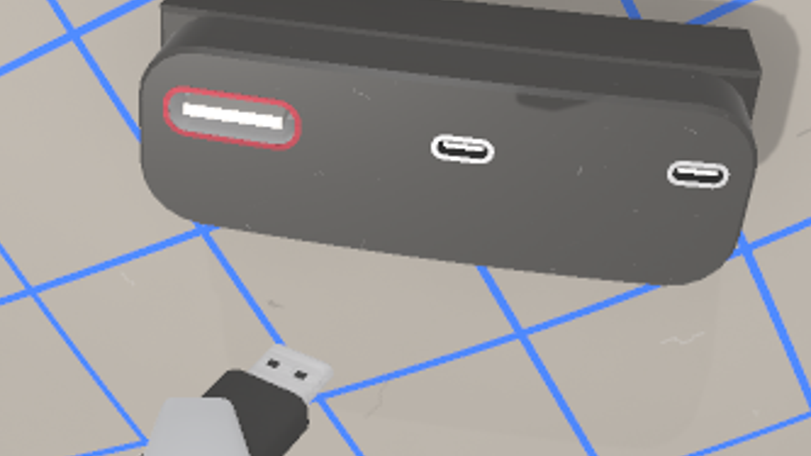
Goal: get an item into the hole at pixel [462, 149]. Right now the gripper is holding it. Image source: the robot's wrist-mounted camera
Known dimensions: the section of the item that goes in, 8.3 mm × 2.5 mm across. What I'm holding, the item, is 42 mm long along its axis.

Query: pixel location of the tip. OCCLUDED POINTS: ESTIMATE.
(303, 359)

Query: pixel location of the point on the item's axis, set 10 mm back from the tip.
(253, 414)

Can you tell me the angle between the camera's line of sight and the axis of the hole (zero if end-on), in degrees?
30°

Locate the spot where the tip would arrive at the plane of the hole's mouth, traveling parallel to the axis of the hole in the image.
(393, 97)

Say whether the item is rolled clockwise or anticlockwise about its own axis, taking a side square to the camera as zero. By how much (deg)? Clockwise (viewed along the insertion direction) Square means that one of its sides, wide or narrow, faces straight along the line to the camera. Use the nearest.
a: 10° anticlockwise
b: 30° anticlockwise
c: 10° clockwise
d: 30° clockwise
b

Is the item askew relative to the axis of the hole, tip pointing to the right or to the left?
right

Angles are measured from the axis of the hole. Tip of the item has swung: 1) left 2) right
2

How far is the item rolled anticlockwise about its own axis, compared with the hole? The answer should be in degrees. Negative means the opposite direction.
+3

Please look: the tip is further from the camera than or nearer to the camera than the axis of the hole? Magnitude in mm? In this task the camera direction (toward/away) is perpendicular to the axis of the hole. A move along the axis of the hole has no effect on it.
nearer, 6.4 mm

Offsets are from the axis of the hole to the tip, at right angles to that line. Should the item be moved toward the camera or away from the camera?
away from the camera

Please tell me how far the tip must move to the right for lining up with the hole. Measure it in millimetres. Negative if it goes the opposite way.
+13.1

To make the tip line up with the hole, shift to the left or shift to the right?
right

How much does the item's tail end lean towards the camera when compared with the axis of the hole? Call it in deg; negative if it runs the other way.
-9

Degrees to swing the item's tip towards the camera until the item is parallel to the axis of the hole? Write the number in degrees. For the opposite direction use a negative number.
-9

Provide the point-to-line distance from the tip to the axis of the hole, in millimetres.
14.6 mm
